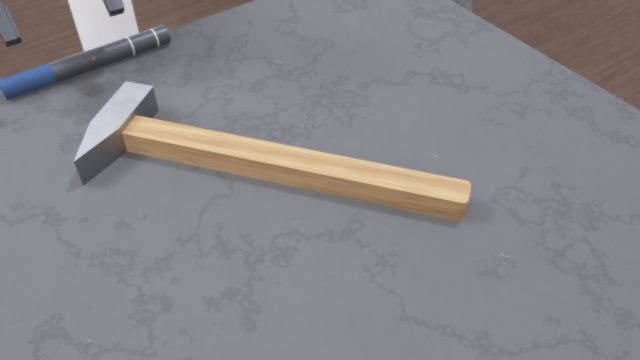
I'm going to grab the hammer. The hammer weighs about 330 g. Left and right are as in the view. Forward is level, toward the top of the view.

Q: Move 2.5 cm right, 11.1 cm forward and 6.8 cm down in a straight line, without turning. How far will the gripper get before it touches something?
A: About 11.6 cm
